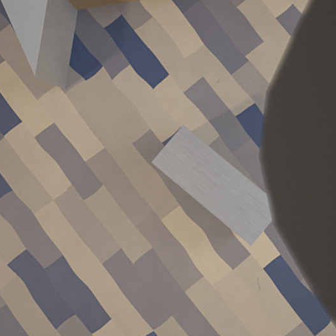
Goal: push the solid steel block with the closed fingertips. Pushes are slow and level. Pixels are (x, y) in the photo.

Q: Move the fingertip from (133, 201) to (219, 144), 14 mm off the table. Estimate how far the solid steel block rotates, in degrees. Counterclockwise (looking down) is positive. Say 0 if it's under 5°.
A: -51
